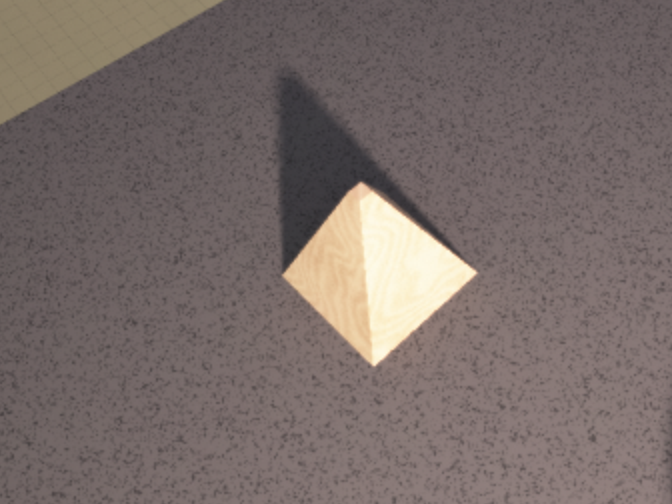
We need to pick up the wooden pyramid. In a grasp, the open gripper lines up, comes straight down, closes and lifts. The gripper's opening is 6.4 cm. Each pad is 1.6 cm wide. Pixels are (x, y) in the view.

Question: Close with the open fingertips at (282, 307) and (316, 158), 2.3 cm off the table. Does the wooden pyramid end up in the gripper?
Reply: No.
